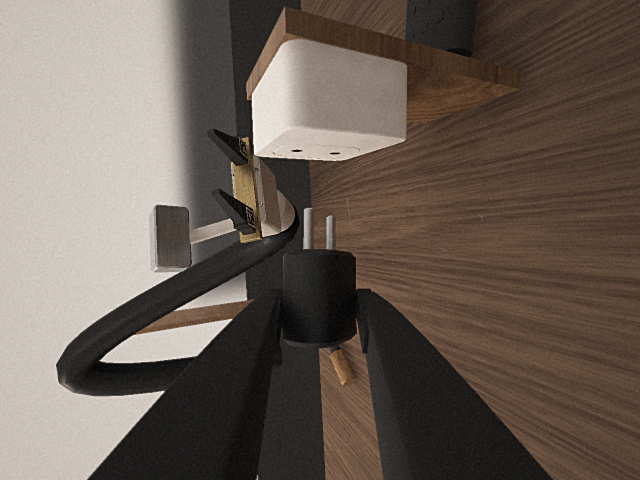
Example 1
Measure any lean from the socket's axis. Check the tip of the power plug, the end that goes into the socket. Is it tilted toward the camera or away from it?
Away from it
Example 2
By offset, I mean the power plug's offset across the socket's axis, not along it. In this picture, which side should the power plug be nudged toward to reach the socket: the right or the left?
It should be nudged toward the left.
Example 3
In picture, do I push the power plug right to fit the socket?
No
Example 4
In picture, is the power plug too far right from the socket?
Yes
